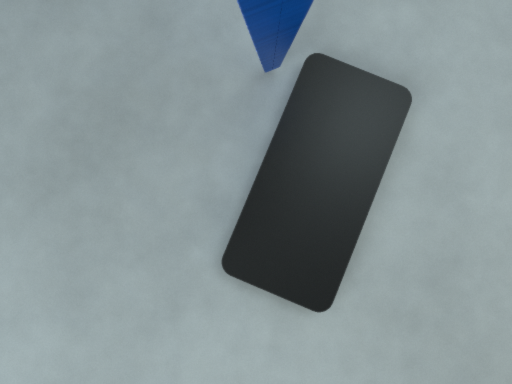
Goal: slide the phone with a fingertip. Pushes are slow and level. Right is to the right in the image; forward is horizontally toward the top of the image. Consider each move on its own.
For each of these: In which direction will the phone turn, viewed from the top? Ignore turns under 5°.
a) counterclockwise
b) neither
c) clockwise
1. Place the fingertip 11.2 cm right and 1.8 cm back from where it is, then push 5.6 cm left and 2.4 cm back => a
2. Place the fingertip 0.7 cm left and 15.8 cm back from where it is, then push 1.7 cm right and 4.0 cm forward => b
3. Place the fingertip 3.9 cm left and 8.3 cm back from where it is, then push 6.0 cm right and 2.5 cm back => a
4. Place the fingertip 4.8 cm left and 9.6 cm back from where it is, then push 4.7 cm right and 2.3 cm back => a
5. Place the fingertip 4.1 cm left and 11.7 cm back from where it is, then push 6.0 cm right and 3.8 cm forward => a
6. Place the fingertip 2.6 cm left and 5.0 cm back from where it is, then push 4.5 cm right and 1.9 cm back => b
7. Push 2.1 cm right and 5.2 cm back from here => c
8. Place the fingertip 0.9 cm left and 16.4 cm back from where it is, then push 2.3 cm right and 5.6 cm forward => b
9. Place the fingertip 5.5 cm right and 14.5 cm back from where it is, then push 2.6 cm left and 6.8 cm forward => c
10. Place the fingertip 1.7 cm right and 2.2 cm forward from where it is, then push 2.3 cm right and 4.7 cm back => c
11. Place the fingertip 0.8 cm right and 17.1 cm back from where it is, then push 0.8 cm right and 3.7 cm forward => b
